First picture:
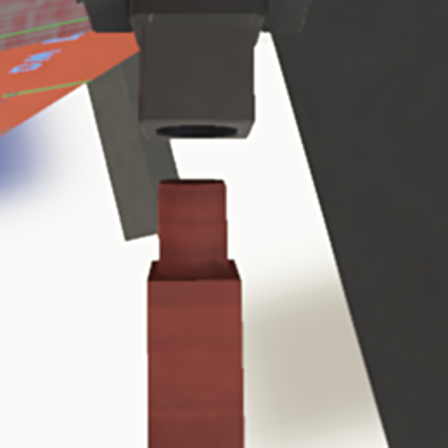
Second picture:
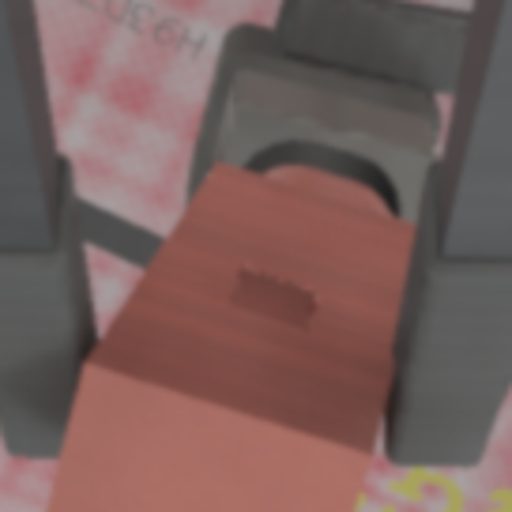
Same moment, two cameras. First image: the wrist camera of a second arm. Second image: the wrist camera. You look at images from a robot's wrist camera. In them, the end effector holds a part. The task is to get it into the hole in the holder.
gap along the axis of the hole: 7.2 mm
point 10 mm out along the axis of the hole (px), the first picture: (197, 200)
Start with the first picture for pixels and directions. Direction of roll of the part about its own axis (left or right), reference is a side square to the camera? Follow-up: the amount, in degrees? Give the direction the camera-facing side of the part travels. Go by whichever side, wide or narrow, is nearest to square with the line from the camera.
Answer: right, 0.3°
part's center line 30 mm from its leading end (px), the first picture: (195, 390)
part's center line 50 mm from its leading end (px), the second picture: (235, 419)
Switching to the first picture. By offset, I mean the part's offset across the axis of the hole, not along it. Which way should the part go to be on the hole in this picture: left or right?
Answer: right
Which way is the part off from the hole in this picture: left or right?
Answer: left
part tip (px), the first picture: (192, 181)
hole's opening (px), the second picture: (316, 208)
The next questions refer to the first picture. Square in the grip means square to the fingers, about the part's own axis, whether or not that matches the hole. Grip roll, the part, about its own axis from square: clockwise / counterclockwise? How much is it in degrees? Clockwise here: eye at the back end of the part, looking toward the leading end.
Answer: clockwise, 14.7°
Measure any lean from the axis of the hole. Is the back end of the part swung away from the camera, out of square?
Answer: Yes
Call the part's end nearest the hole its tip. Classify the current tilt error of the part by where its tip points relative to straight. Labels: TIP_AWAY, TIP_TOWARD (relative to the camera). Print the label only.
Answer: TIP_TOWARD
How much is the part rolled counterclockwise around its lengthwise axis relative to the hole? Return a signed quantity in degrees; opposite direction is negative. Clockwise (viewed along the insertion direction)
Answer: -0.6
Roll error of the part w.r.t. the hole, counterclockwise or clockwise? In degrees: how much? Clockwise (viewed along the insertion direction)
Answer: clockwise, 0.6°
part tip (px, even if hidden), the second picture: (318, 223)
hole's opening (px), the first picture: (197, 132)
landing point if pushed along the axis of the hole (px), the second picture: (316, 200)
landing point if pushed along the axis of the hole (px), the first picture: (192, 132)
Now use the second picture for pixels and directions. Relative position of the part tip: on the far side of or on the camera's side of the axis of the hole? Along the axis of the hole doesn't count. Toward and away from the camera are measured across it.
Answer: camera's side
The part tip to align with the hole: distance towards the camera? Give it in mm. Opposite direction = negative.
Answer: -0.8
